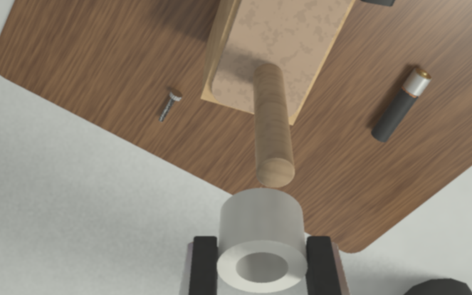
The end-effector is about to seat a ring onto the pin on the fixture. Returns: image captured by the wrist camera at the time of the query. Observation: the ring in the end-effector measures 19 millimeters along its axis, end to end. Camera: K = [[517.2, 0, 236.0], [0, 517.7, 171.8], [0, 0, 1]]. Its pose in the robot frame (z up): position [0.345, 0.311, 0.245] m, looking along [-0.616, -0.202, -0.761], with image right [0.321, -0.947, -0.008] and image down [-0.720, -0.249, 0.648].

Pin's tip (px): (275, 174)
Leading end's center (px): (261, 215)
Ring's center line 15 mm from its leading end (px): (261, 256)
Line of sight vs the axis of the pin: 41°
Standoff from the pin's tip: 15.6 mm
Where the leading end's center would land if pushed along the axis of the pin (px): (259, 181)
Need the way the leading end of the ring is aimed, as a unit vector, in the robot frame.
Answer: [0.08, 0.01, -1.00]
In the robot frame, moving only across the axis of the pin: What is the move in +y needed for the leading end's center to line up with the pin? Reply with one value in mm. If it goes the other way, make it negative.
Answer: -3.8
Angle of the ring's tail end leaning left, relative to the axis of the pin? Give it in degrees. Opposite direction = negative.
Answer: 1
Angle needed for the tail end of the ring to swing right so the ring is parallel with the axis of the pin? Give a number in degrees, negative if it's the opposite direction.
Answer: 1
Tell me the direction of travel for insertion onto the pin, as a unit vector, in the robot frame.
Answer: [0.00, 0.00, -1.00]
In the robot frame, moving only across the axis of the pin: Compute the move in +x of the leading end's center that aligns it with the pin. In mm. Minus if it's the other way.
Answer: 4.4
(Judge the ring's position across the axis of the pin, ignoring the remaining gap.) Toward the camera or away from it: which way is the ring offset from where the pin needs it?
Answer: Away
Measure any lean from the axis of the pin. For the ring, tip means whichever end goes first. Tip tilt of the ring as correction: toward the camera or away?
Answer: As correction, the tip should be tilted 4° away from the camera.
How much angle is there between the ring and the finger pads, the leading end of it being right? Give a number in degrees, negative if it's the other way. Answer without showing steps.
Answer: 1
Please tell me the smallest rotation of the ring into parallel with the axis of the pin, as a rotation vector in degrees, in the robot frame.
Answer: [-1, 4, 0]
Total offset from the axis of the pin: 5.8 mm
